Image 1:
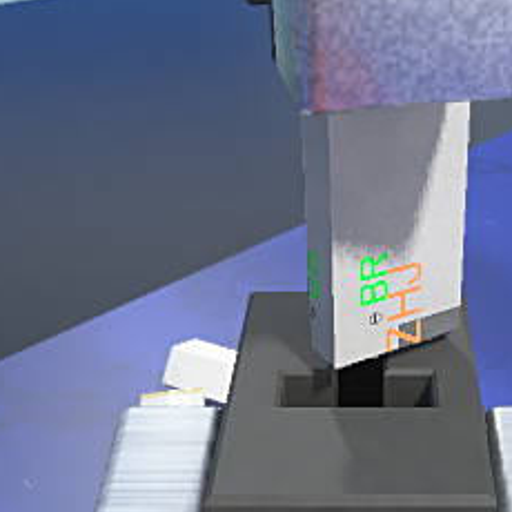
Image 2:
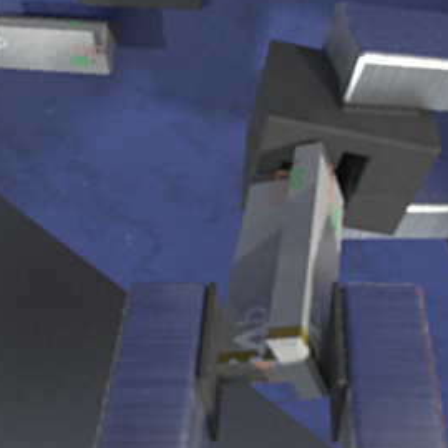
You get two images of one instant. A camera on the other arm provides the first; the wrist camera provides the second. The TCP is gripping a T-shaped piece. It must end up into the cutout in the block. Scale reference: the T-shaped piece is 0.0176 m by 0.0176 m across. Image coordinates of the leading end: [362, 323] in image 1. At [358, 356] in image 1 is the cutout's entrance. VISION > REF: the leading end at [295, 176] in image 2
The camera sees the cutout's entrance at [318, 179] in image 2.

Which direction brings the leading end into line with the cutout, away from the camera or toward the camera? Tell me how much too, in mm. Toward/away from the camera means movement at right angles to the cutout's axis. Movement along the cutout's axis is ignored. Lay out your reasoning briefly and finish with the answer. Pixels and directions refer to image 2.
Image 2: leading end at [295, 176], cutout at [318, 179]
Image 1: leading end at [362, 323], cutout at [358, 356]
Let g be the gap along the axis, d the offset away from image 2's camera, and s the offset to the right in image 2
s ≈ -5.2 mm
In image 2 it looks -0.8 mm out along the axis: 0.7 g + 0.71 d + 0.02 s = -0.8
In image 1 it looks 0.6 mm across the axis (right is positive): -0.97 d + 0.25 s = 0.6
Solving: g = 1.0 mm, d = -2.0 mm
Answer: away, 2.0 mm
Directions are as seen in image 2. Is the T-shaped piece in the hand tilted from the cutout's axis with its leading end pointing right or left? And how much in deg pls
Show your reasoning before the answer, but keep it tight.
Leading end at [295, 176]
30 mm back along its center line: [278, 284]
If it were straight, that would be at [295, 287]
The difference has a component of 16.3 px left
At about 5.31 px/mm, that's 16.3 / 5.31 = 3.1 mm
Its back end leans asin(3.1 / 30) = 6° that way, so its leading end points right
Answer: right, 6 degrees
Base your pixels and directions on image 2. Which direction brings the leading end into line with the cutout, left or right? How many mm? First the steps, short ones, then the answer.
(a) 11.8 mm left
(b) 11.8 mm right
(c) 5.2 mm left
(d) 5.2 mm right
Leading end at [295, 176], cutout at [318, 179]
Gap along the axis ≈ 1.0 mm
Pushed straight in, it lands at [295, 173]
Its miss has a component of 23.5 px left
Scale that way ≈ 4.48 px/mm
Offset = 23.5 / 4.48 = 5.2 mm
Answer: d
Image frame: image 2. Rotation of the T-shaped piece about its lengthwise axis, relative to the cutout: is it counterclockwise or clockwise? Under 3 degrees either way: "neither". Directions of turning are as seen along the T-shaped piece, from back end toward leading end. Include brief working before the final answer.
Across its leading end, its midline runs from [261, 181] to [329, 170]
Matched to the cutout, that would run from [260, 167] to [329, 185]
So it's rolled about 32° counterclockwise
Answer: counterclockwise
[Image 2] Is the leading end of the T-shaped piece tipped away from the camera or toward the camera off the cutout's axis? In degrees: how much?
away, 2 degrees
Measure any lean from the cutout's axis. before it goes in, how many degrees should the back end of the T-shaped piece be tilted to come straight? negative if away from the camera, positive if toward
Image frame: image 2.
-2°
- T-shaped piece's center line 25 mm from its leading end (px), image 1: [359, 132]
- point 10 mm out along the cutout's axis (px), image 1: [356, 288]
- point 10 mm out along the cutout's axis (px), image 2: [319, 211]
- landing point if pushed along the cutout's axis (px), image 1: [362, 329]
